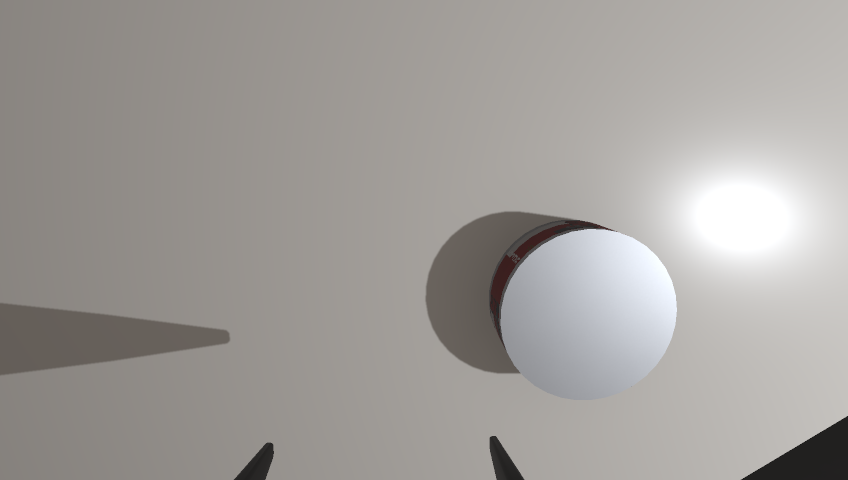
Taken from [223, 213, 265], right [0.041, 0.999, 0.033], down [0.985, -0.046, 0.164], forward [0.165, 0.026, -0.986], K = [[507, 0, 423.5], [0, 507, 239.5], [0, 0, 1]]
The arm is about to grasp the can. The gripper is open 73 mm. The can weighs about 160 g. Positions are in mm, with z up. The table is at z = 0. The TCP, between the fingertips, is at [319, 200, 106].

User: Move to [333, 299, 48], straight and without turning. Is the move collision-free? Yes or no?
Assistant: Yes
